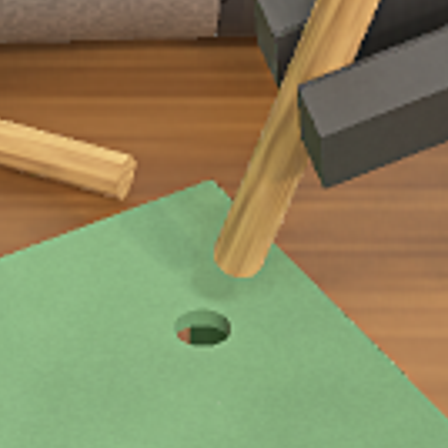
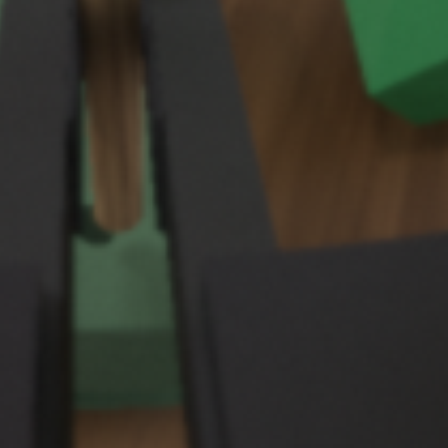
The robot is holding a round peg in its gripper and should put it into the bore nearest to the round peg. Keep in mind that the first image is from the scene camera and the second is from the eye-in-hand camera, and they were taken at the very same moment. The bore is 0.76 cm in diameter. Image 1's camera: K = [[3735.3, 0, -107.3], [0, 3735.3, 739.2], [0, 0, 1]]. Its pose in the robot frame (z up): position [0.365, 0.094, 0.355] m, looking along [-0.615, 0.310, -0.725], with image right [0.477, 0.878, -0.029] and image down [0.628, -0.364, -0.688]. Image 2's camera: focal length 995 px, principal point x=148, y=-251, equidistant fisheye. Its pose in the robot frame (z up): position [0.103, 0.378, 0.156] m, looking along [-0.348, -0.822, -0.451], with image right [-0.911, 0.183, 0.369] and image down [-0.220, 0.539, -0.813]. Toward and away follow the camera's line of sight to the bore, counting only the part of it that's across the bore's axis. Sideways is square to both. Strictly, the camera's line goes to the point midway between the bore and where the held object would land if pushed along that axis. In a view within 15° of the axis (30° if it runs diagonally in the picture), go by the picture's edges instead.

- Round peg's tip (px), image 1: x=238, y=255
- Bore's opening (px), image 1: x=202, y=328
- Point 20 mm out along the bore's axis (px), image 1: x=207, y=208
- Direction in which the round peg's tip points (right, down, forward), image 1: [-0.14, 0.40, 0.91]
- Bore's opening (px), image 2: x=93, y=224
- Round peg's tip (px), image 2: x=118, y=212
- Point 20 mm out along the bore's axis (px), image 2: x=142, y=151
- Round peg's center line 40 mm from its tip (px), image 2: x=111, y=27
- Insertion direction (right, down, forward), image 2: [-0.37, 0.81, 0.45]
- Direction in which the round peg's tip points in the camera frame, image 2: [0.00, 0.84, 0.54]
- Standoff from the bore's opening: 11 mm
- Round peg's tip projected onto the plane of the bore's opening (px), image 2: x=92, y=249
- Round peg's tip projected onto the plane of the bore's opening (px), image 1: x=235, y=320
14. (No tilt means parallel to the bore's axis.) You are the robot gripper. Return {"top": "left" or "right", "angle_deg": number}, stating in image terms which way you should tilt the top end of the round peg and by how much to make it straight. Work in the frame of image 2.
{"top": "right", "angle_deg": 18}
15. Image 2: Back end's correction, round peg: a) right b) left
a
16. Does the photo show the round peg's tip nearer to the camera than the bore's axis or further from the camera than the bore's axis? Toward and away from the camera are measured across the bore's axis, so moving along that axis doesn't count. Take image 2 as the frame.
Nearer
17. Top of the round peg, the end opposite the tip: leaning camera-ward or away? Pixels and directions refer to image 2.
Camera-ward
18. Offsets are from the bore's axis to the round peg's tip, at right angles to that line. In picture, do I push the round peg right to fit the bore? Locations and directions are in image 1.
No
